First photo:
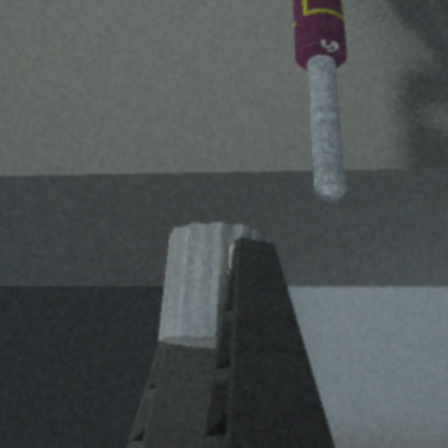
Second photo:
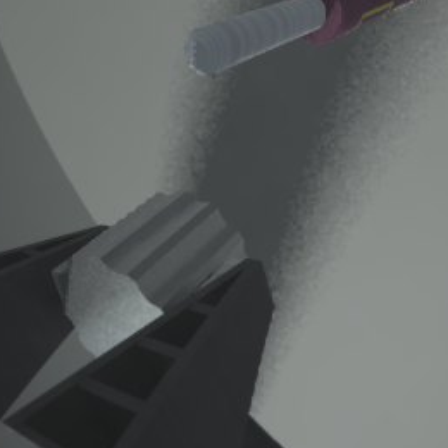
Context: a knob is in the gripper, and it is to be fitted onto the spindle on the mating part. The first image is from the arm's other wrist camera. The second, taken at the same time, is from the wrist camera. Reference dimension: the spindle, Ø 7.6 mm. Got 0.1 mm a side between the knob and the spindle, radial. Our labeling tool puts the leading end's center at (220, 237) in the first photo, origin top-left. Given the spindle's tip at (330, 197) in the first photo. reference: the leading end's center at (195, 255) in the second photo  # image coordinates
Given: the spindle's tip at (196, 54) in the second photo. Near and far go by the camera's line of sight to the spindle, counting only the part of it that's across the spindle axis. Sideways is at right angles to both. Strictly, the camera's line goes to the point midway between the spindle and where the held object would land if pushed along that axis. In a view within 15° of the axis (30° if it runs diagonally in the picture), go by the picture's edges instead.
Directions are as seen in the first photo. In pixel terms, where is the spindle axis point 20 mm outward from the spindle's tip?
(336, 284)
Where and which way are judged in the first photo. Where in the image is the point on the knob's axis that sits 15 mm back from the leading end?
(215, 313)
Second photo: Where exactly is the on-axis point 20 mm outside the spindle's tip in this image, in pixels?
(109, 89)
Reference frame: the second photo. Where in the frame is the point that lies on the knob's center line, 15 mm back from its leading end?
(141, 308)
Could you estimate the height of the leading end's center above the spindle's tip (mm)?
13.2
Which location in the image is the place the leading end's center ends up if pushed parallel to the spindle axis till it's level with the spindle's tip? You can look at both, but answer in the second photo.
(239, 216)
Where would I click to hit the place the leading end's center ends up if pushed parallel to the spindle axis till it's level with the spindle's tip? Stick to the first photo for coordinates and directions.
(222, 179)
